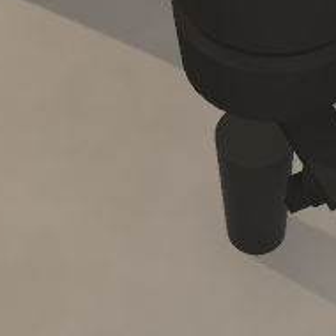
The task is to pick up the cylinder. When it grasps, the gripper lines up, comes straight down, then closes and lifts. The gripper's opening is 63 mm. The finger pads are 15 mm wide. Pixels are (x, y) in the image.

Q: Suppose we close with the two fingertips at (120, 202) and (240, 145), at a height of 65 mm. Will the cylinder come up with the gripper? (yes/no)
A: no
